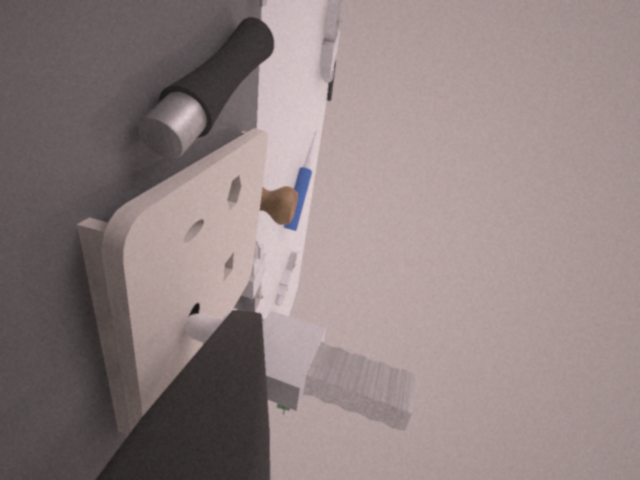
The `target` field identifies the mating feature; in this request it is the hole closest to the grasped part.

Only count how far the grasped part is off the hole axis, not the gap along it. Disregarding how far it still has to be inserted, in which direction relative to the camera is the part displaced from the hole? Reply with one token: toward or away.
toward

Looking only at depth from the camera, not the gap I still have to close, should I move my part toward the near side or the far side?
Toward the far side.

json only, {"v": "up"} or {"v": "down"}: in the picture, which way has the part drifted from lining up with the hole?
{"v": "down"}

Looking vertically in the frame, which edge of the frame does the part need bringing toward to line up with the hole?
The top edge

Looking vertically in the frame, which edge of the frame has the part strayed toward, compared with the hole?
The bottom edge

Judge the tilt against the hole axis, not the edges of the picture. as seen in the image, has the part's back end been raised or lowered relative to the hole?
it's been lowered.

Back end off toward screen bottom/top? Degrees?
Toward screen bottom, 3°

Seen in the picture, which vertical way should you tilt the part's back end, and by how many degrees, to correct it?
Up, 3°

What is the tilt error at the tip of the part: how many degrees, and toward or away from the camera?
10° away from the camera

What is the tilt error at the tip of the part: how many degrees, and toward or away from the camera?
10° away from the camera
